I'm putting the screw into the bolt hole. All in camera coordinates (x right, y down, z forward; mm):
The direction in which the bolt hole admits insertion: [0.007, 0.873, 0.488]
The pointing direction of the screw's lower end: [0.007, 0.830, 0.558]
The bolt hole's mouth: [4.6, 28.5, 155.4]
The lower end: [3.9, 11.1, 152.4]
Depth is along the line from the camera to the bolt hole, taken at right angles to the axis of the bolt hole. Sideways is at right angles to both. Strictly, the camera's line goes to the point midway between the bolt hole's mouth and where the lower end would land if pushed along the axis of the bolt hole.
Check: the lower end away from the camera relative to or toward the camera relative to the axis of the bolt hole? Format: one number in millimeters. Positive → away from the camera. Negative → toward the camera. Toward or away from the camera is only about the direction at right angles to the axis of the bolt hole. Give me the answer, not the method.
5.8
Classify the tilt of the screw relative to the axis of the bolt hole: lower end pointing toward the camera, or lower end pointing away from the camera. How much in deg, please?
Away, 5 degrees
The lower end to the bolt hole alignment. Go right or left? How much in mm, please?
Right, 0.7 mm
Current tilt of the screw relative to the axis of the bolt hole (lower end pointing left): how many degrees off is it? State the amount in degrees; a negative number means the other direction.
0
